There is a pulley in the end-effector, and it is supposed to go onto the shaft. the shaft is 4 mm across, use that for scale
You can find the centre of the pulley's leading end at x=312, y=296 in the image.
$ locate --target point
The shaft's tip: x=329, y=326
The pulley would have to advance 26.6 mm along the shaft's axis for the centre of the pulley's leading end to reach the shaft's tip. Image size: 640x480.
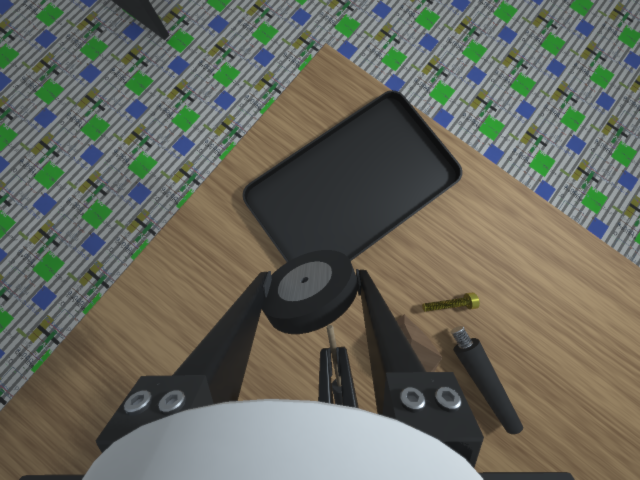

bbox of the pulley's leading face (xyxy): [268, 265, 358, 335]
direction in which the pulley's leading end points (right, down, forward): [0.34, 0.81, 0.47]
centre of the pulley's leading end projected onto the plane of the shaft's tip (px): x=320, y=333
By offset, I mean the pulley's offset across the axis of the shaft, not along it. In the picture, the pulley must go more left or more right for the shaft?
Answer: More right
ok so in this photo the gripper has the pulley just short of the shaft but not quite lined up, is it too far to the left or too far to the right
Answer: too far to the left
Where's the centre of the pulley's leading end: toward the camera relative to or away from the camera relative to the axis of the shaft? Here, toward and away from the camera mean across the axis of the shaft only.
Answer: toward
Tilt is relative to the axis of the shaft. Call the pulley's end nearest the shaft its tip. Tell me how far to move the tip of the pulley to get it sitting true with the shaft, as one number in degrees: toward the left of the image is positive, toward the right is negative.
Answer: 12°
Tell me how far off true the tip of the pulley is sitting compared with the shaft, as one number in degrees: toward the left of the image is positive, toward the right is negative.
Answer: -12°
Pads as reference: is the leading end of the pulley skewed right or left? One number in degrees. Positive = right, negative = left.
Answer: 18
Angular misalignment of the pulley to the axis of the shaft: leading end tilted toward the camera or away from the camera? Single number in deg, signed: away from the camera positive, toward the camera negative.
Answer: 2
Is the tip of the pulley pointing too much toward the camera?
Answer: No
